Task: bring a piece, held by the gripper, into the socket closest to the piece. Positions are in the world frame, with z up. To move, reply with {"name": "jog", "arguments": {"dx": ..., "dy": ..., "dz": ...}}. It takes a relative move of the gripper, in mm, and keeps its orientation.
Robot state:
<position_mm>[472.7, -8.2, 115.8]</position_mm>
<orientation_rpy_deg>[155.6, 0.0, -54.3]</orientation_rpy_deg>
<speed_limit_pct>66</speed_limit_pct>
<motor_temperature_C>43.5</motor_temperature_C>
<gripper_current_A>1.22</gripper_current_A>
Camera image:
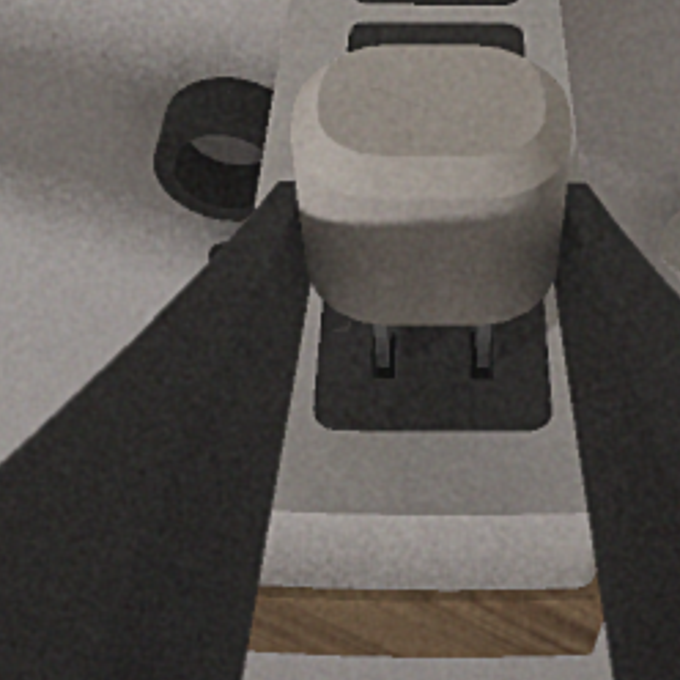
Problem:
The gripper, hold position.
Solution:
{"name": "jog", "arguments": {"dx": 0.0, "dy": 0.0, "dz": 0.0}}

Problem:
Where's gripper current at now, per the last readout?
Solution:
1.22 A
